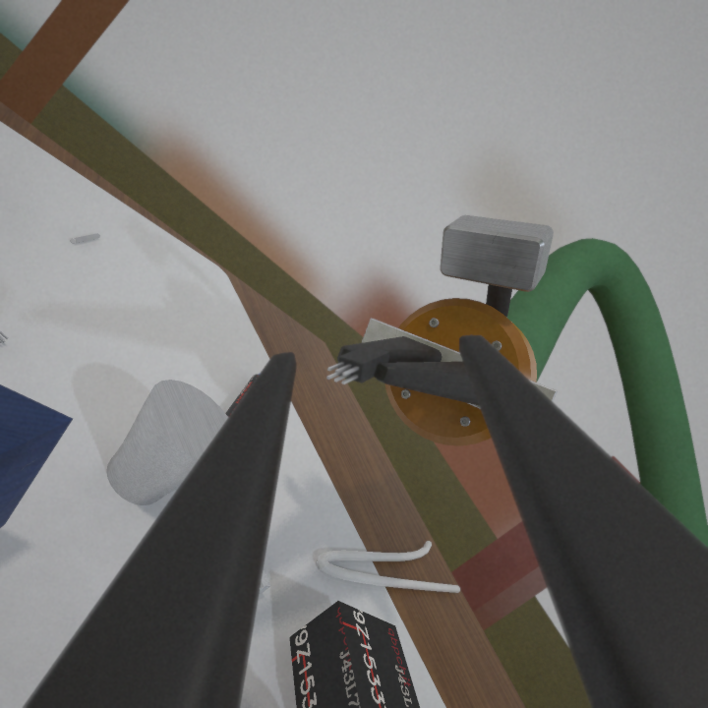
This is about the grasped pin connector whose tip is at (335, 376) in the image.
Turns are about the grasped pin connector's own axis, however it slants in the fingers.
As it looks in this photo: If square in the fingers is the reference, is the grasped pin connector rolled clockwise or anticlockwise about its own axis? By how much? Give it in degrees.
8 degrees anticlockwise
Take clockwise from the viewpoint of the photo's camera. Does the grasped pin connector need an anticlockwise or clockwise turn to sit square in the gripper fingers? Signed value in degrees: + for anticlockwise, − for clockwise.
-8
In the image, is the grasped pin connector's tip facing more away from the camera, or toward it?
toward
